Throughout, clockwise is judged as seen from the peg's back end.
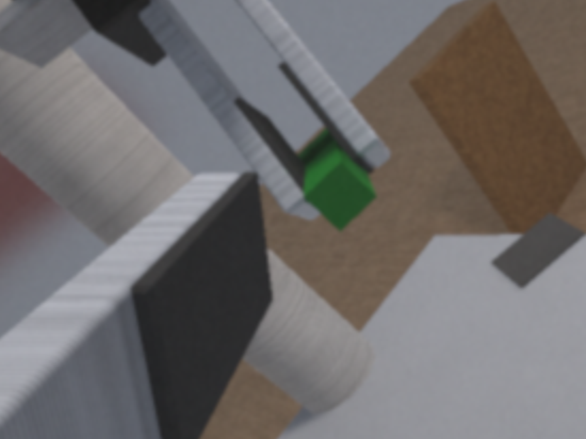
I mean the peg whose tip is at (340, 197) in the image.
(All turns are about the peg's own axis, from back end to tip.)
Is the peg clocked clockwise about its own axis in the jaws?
Yes
